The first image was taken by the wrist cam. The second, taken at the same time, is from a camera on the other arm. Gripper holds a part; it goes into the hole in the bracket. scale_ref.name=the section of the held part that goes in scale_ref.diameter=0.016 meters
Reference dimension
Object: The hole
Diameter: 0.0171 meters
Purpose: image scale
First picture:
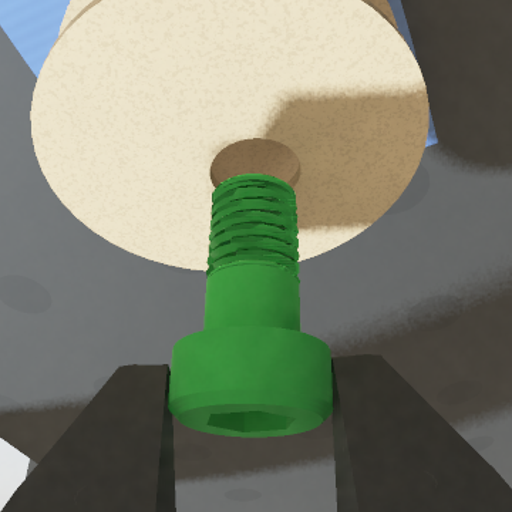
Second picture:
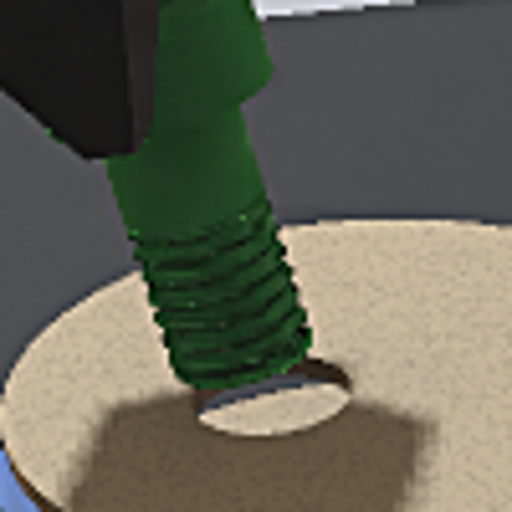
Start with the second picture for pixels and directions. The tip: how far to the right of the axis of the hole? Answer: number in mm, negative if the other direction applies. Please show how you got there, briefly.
Tip at (244, 358), hole at (270, 393)
Gap along the axis ≈ 4.0 mm
Pushed straight in, it lands at (250, 391)
Its miss has a component of 20.1 px left
Scale that way ≈ 9.42 px/mm
Offset = 20.1 / 9.42 = 2.1 mm
Answer: -2.1
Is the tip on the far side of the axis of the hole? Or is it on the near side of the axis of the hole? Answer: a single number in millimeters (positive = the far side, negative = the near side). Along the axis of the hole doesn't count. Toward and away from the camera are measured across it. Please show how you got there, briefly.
The second picture: tip at (244, 358), hole at (270, 393)
The first picture: tip at (254, 197), hole at (255, 172)
Let g be the gap along the axis, d the offset away from the second picture's camera, and s the offset to the right in the second picture
s ≈ -2.1 mm
In the second picture it looks 4.0 mm out along the axis: 0.87 g + 0.49 d = 4.0
In the first picture it looks -0.5 mm across the axis (right is positive): -0.97 d - 0.24 s = -0.5
Solving: g = 4.0 mm, d = 1.0 mm
Answer: 1.0
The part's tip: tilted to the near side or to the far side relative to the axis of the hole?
near side
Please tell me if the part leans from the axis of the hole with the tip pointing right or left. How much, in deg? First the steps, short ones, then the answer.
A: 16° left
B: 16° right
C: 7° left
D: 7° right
Tip at (244, 358)
30 mm back along its center line: (161, 105)
If it were straight, that would be at (198, 107)
The difference has a component of 36.0 px left
At about 9.6 px/mm, that's 36.0 / 9.6 = 3.8 mm
Its rear end leans asin(3.8 / 30) = 7° that way, so its tip points right
Answer: D
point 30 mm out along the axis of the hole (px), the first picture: (264, 308)
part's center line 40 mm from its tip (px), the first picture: (250, 411)
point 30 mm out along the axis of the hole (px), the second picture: (225, 143)
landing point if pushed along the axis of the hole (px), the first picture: (253, 181)
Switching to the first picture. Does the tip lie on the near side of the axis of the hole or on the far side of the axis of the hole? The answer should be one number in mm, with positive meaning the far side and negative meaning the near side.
2.3
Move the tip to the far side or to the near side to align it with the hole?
near side
